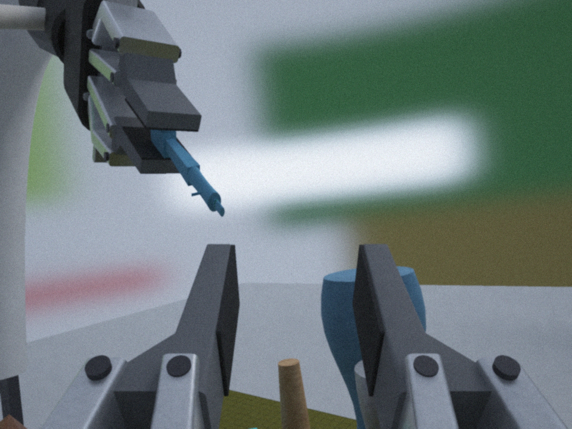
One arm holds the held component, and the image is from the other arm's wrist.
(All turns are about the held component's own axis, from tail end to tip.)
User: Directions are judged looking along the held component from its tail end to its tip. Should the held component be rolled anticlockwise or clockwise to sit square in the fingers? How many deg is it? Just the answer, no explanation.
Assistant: anticlockwise, 11.9°

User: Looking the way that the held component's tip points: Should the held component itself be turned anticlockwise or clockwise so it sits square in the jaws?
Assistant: anticlockwise

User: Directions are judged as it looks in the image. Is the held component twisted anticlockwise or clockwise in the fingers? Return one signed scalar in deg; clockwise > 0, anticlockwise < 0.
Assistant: -11.9
